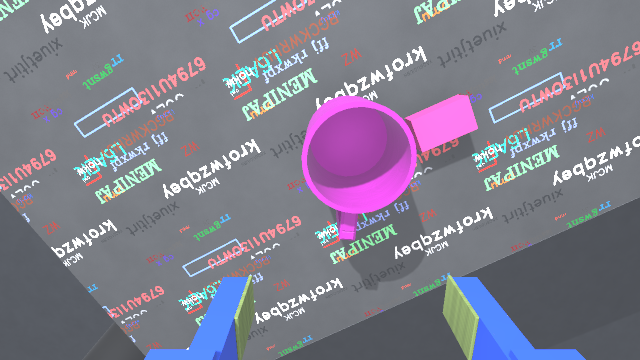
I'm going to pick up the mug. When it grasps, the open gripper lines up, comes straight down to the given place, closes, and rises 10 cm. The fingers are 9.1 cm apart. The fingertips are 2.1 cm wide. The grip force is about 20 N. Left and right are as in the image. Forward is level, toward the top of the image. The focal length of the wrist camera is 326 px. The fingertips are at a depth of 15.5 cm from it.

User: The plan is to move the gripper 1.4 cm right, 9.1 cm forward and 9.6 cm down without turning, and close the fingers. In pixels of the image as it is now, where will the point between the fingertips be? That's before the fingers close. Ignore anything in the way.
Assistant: [360, 89]

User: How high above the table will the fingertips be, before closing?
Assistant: 6.0 cm

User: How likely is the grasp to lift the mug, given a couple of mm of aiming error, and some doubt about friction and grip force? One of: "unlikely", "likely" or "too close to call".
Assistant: unlikely

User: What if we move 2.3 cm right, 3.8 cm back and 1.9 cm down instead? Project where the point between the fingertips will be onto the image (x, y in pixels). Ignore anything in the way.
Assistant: [385, 330]

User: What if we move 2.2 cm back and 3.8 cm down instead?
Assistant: [342, 286]
